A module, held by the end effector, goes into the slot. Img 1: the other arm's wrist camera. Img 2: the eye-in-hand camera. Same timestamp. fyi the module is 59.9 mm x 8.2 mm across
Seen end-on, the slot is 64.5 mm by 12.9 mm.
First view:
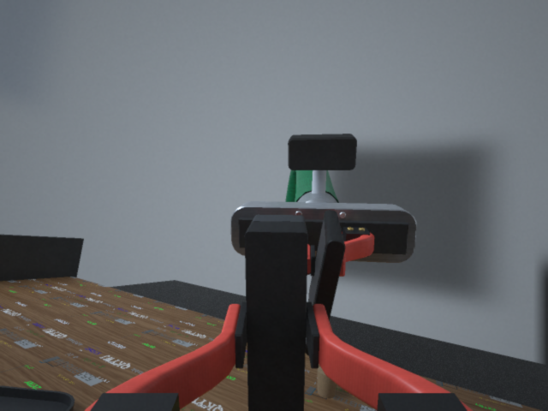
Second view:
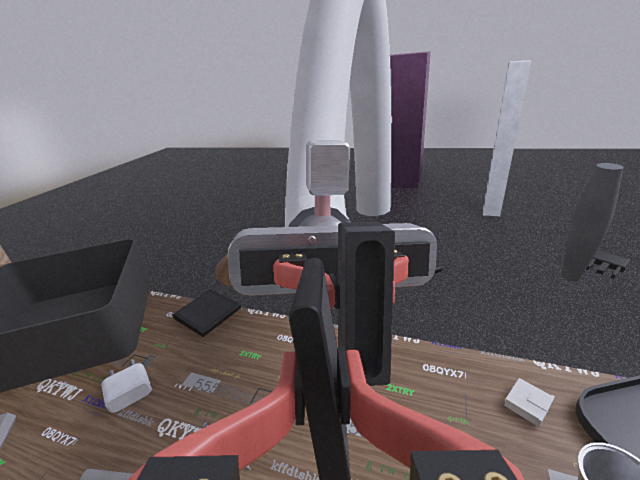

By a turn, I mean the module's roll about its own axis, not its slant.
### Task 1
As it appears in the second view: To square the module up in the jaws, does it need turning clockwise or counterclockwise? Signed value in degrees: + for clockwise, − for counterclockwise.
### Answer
+9
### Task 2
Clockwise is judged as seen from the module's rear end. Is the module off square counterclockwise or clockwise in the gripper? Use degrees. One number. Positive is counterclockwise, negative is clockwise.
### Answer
+9
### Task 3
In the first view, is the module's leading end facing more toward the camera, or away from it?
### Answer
Toward
